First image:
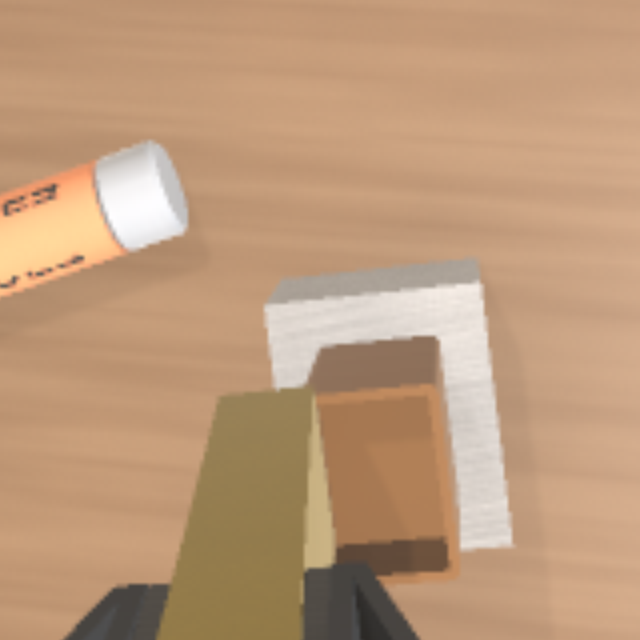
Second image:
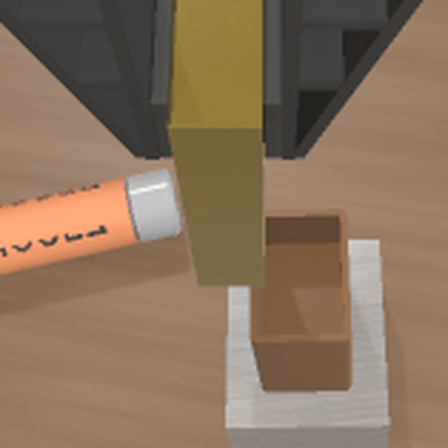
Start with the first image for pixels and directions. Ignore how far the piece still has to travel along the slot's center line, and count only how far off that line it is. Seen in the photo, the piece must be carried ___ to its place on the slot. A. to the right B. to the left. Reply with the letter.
A
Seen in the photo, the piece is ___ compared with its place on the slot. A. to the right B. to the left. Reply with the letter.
B
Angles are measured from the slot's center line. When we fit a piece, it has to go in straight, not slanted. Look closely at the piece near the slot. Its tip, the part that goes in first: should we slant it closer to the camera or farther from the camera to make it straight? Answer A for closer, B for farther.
B
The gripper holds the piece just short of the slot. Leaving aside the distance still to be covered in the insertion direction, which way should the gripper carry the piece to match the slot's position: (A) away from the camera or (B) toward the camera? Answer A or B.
A
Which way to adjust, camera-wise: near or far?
Far.
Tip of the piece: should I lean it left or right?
Right.
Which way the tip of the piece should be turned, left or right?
It should be turned to the right.
